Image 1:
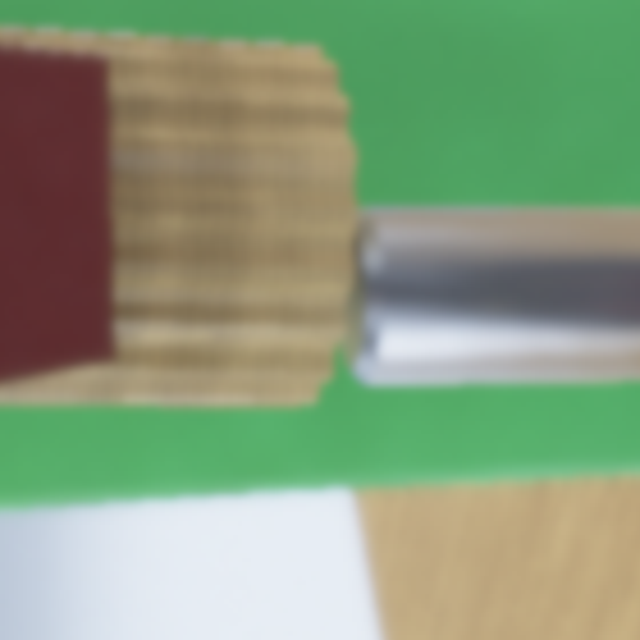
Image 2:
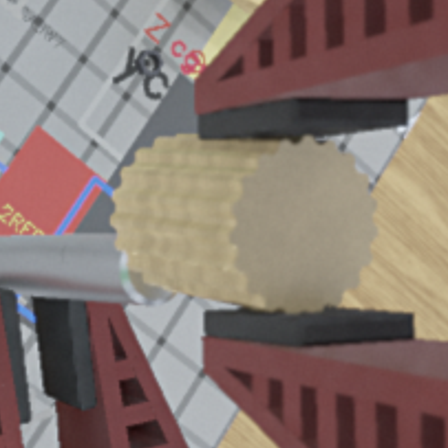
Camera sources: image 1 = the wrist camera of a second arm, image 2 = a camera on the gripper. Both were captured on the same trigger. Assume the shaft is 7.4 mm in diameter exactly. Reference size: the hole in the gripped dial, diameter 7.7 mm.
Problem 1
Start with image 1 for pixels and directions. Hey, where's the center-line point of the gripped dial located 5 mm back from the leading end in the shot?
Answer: (193, 222)

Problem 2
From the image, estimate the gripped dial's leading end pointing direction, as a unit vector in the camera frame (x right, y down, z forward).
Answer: [0.93, 0.02, 0.37]

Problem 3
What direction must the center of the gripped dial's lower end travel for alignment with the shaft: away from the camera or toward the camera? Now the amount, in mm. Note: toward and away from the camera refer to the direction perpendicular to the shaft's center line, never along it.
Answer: Toward, 5 mm

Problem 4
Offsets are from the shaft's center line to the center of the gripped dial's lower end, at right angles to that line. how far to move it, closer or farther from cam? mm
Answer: closer, 5 mm

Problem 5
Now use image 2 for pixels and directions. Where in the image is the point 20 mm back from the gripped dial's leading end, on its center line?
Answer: (303, 227)

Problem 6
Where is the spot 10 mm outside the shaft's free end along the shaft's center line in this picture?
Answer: (207, 271)

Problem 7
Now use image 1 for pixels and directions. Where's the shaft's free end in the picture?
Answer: (350, 296)

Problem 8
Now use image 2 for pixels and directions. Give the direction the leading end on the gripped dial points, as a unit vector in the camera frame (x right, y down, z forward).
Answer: [-0.42, -0.08, 0.90]

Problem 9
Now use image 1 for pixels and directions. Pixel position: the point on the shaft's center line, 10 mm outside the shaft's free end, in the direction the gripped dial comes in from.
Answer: (110, 297)

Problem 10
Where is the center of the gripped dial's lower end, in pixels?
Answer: (305, 227)

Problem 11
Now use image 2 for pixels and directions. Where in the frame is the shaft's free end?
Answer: (155, 269)

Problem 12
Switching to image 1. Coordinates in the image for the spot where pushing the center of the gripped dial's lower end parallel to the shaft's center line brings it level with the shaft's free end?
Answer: (326, 227)

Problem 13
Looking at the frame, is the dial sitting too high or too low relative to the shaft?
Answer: Too high

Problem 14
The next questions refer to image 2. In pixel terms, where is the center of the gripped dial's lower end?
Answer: (179, 212)

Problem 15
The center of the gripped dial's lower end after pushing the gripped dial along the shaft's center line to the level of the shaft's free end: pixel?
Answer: (174, 212)

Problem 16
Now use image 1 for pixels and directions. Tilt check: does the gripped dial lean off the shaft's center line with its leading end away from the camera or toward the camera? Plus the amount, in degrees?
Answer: Away, 5.4°

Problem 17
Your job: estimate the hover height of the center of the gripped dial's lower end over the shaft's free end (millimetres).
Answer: 1 mm

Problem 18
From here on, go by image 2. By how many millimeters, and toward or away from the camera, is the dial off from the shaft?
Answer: 2 mm away from the camera.

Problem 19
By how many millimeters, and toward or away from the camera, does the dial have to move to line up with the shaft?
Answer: 2 mm toward the camera.
